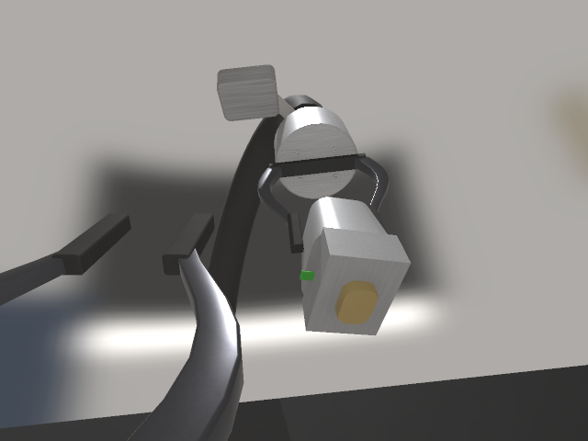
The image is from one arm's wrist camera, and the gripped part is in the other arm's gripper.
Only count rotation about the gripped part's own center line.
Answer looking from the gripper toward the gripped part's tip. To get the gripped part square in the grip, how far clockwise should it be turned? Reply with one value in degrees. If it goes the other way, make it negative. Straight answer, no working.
+16
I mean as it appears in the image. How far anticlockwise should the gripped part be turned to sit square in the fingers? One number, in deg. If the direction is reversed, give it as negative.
+16
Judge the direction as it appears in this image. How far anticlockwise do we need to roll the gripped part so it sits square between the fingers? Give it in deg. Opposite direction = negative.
+16
